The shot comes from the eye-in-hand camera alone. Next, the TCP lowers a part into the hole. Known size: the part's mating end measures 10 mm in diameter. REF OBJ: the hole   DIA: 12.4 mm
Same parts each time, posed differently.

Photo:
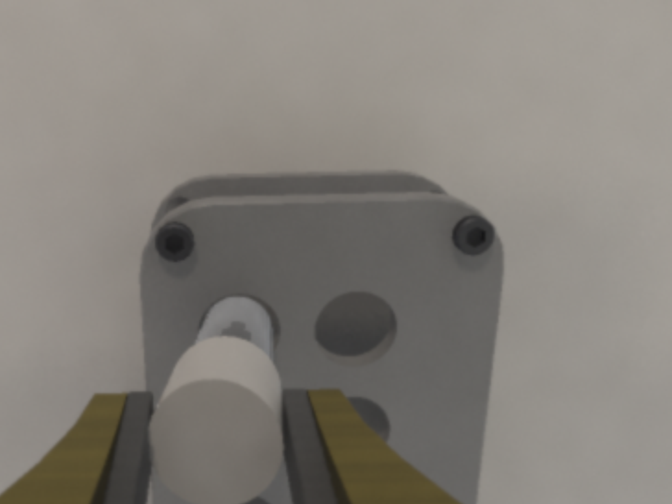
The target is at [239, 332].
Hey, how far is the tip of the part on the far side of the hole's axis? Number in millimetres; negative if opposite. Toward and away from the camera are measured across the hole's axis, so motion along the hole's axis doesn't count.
-2
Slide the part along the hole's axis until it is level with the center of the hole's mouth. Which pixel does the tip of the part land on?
[237, 322]

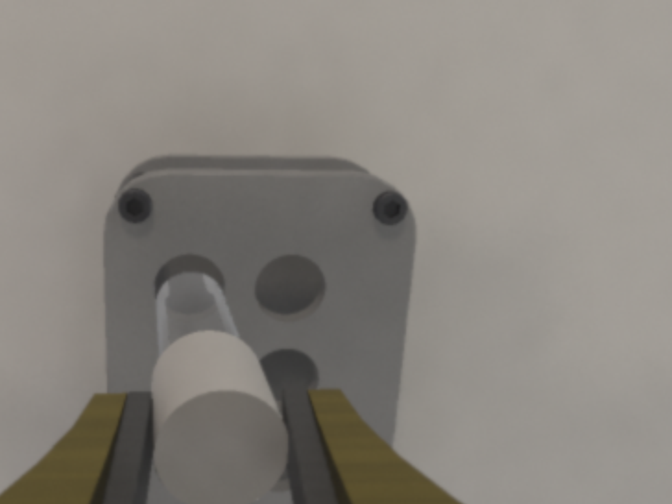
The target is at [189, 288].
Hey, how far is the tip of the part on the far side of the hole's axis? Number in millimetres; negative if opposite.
-4
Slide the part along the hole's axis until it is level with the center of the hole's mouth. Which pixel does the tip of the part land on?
[188, 266]

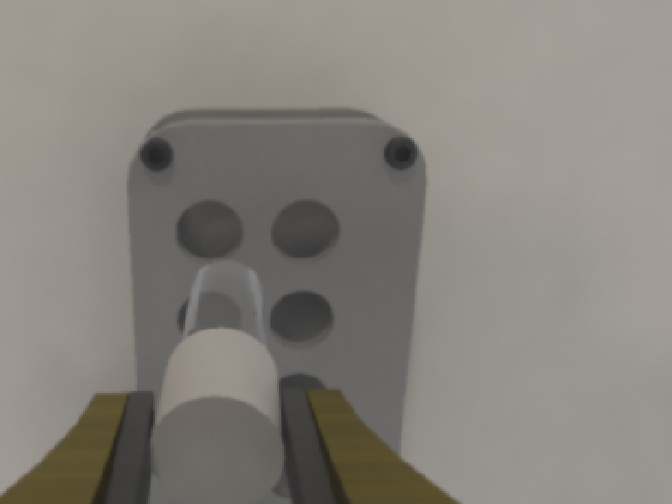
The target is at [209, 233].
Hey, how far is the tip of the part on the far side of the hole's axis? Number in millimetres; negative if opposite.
1
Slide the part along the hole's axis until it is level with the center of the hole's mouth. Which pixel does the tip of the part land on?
[223, 235]

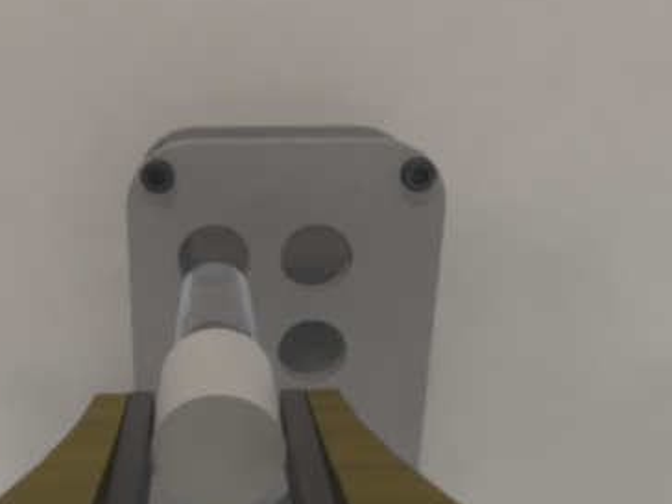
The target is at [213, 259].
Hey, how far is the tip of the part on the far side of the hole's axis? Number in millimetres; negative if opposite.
-1
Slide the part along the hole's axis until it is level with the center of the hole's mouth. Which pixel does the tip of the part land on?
[213, 255]

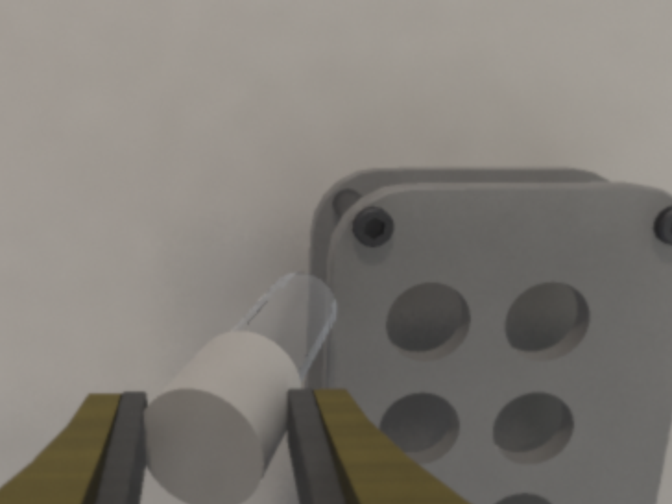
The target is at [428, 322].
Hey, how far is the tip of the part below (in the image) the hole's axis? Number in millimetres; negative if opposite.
-4
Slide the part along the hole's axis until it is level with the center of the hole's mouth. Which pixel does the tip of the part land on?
[300, 298]
